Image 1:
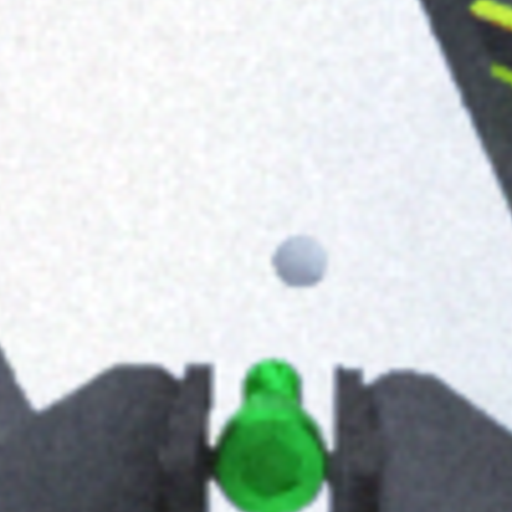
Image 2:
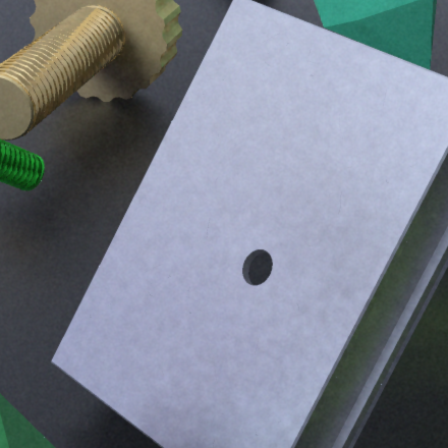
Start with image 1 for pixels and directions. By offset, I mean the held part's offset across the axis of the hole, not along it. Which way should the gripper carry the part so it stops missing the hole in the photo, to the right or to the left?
It should carry it to the right.
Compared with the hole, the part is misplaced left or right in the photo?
Left
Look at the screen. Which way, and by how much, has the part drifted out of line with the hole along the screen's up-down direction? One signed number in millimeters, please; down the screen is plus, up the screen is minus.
+1.6 mm
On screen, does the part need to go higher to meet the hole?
Yes
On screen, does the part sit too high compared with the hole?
No
